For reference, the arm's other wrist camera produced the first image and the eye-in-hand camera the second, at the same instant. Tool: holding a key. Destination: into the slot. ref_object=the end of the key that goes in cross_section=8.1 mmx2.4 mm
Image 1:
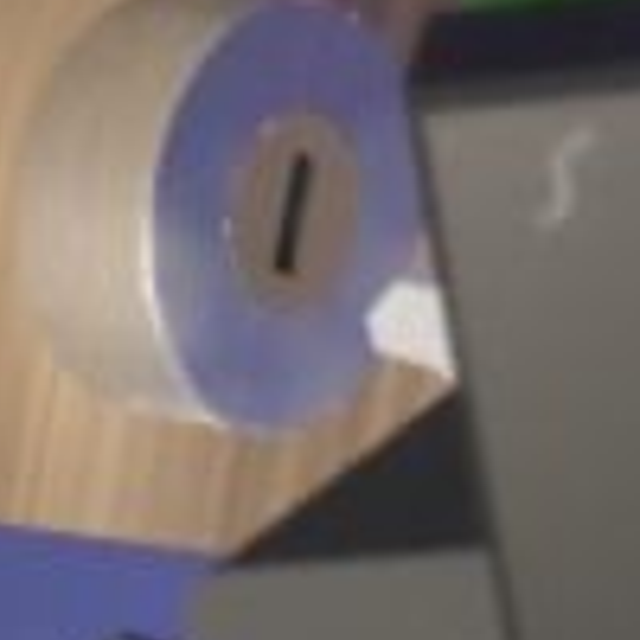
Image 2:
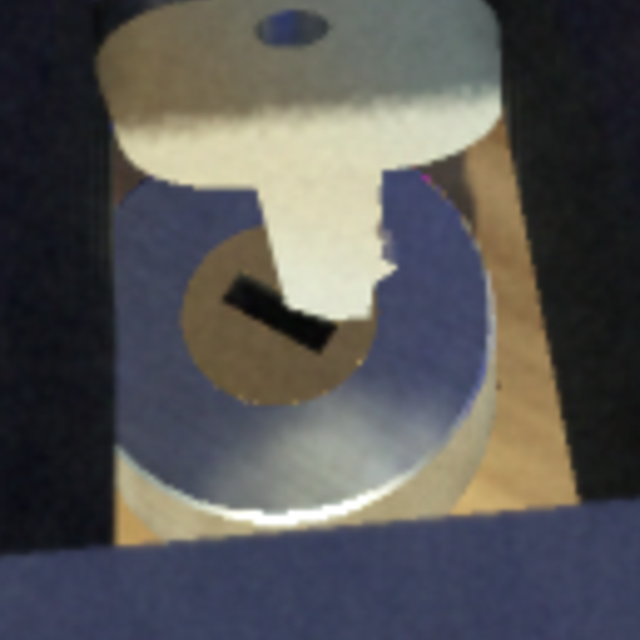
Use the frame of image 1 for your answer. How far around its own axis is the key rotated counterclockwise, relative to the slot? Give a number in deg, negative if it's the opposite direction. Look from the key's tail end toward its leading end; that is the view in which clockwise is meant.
+36.7

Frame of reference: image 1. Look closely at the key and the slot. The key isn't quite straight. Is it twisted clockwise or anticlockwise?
anticlockwise

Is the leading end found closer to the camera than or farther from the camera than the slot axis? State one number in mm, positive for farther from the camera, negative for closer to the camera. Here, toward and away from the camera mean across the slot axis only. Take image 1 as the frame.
-1.1

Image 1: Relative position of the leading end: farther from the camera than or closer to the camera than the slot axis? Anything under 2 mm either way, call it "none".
none

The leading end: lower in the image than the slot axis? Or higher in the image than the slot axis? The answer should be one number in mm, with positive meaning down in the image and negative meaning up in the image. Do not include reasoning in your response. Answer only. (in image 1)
+6.7

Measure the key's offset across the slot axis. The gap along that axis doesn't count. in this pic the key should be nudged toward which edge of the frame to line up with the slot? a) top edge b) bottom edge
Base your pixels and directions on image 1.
a
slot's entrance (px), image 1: (295, 214)
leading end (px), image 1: (382, 325)
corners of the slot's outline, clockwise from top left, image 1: (295, 150), (319, 159), (295, 277), (271, 270)
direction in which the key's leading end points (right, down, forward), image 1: [-0.86, -0.09, 0.50]
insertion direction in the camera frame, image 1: [-0.88, -0.10, 0.46]
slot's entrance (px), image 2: (279, 312)
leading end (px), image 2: (349, 301)
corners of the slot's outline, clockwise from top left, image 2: (240, 270), (339, 324), (319, 355), (220, 300)
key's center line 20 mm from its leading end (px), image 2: (322, 165)
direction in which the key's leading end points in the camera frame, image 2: [0.14, 0.55, 0.82]
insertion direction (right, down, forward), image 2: [0.11, 0.59, 0.80]
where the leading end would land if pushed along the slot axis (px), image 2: (357, 361)
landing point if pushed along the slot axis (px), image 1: (273, 309)
